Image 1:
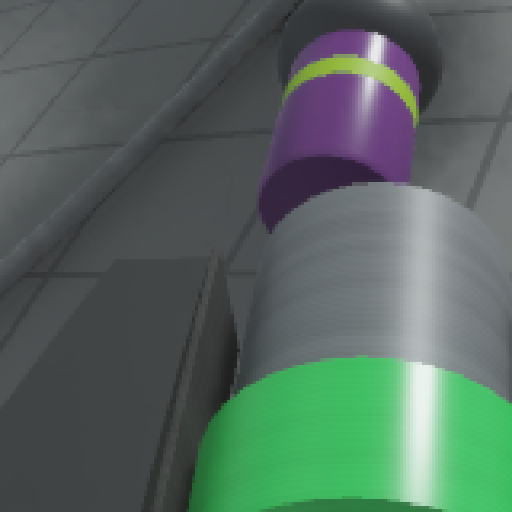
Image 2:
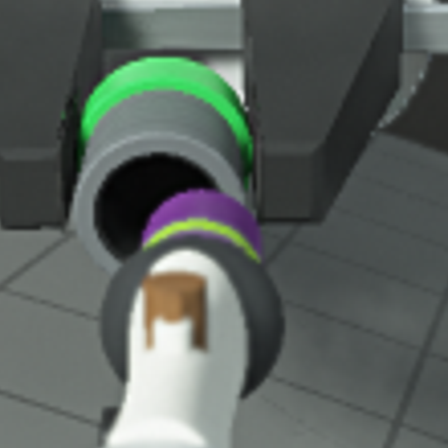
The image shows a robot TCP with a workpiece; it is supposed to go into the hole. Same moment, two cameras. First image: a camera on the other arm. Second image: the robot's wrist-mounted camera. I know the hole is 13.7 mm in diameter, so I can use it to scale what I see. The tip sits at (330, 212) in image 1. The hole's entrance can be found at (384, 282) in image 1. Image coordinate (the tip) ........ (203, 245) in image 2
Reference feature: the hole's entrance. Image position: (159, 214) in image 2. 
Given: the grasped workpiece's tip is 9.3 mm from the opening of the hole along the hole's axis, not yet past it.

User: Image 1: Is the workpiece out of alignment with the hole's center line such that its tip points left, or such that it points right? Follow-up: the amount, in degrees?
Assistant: Left, 2 deg
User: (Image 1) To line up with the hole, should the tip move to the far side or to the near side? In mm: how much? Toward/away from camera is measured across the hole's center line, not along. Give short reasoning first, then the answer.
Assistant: Image 1: tip at (330, 212), hole at (384, 282)
Image 2: tip at (203, 245), hole at (159, 214)
Let g be the gap along the axis, d the offset away from image 1's camera, and s the offset to the right in image 1
s ≈ -4.9 mm
In image 1 it looks 5.7 mm out along the axis: 0.65 g - 0.76 d - 0.03 s = 5.7
In image 2 it looks 3.0 mm out along the axis: 0.35 g + 0.91 d + 0.21 s = 3.0
Solving: g = 9.5 mm, d = 0.8 mm
Final answer: Near side, 0.8 mm
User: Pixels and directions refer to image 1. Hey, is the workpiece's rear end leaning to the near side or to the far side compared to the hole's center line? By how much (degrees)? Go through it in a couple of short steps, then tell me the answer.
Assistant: Tip at (330, 212)
30 mm back along its center line: (366, 29)
If it were straight, that would be at (353, 46)
The difference has a component of 18.6 px to the near side
At about 8.23 px/mm, that's 18.6 / 8.23 = 2.3 mm
Its rear end leans asin(2.3 / 30) = 4° that way, so its tip points to the far side
Final answer: Near side, 4 deg
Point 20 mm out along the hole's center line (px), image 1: (393, 141)
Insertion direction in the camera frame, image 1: [0.00, 0.72, -0.69]
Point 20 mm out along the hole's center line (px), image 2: (154, 284)
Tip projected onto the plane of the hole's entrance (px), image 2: (203, 214)
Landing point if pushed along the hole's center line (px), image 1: (320, 284)
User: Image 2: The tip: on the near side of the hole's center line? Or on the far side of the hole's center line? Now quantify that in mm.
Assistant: Near side, 0.1 mm
